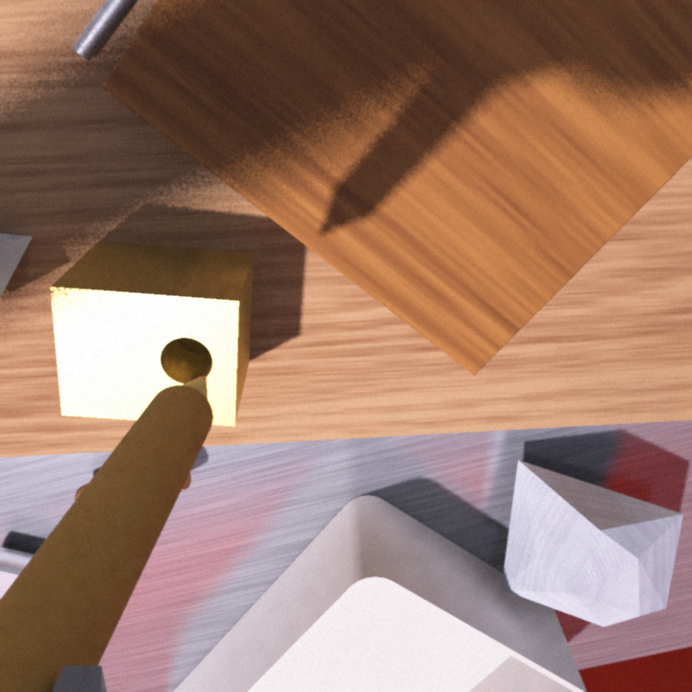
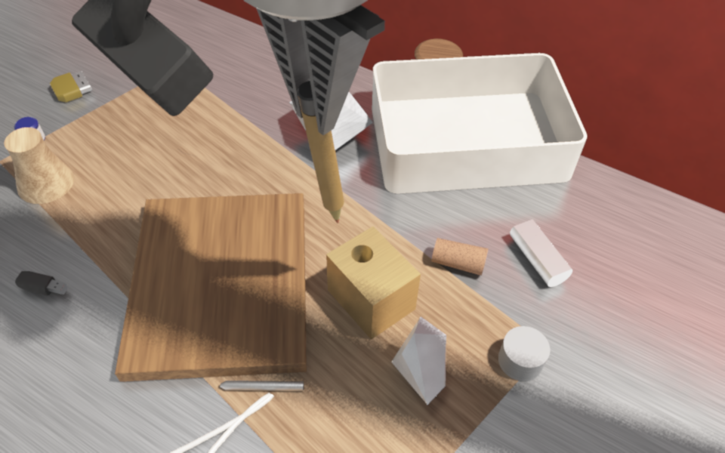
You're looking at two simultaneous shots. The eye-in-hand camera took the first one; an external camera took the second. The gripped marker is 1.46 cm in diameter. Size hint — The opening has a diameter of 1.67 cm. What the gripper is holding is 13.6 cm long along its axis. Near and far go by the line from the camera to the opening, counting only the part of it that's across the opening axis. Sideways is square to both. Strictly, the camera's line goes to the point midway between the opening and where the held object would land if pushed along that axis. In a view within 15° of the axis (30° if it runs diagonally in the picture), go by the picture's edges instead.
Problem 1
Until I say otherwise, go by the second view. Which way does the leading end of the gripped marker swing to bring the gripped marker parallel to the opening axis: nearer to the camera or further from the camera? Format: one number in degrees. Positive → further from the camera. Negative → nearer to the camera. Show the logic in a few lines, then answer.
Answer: If it were straight, the gripped marker would be seen about 39° from end-on
It's seen about 32° from end-on
Its tail end leans 39 - 32 = 7° nearer to the camera, so its leading end points further from the camera
Answer: -7
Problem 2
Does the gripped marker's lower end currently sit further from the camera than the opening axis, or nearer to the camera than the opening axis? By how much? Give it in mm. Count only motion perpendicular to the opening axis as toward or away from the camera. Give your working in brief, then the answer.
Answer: The second view: leading end at (337, 222), opening at (362, 253)
The first view: leading end at (203, 378), opening at (186, 361)
Let g be the gap along the axis, d the offset away from the second view's camera, and s the offset to the right in the second view
s ≈ -17.9 mm
In the second view it looks 21.6 mm out along the axis: 0.59 g + 0.81 d + 0.02 s = 21.6
In the first view it looks 5.8 mm across the axis (right is positive): 0.95 d - 0.3 s = 5.8
Solving: g = 36.6 mm, d = 0.5 mm
Answer: 0.5 mm further
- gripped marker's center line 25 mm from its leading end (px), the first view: (182, 413)
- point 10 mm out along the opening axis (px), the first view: (180, 375)
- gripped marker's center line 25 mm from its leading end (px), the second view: (333, 203)
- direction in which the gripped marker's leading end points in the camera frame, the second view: [0.08, 0.52, 0.85]
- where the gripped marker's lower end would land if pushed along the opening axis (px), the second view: (338, 253)
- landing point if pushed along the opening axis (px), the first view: (222, 323)
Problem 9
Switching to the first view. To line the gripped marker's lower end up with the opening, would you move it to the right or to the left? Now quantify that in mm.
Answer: 6.3 mm left
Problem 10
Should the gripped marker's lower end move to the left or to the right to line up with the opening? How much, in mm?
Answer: 6.3 mm left
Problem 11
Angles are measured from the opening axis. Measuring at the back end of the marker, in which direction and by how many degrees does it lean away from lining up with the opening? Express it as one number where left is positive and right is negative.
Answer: +5°
